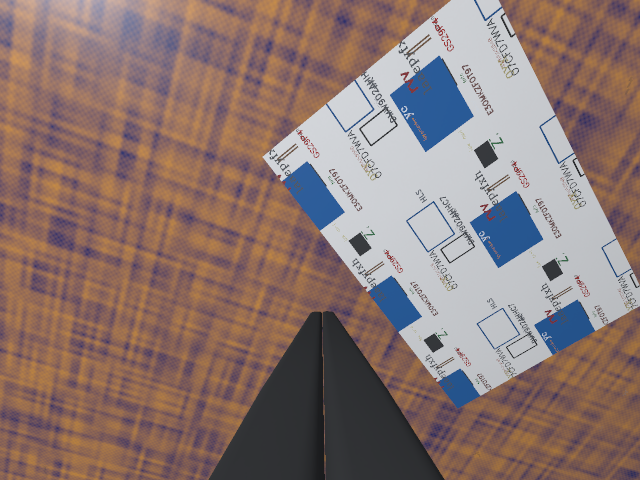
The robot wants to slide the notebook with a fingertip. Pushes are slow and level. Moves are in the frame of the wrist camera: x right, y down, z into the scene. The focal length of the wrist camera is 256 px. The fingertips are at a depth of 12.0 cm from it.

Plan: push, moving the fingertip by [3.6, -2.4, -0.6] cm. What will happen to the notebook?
It slides along with almost no turn.

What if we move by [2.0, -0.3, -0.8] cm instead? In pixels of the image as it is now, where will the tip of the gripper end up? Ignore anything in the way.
[368, 313]
